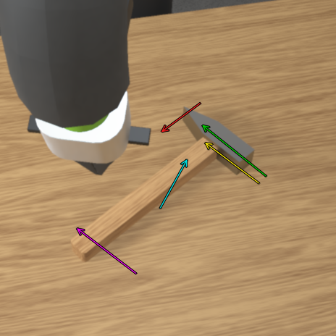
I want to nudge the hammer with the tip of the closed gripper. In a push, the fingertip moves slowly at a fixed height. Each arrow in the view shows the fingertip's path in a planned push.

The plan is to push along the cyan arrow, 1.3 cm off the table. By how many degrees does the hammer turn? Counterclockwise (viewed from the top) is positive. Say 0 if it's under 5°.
-24
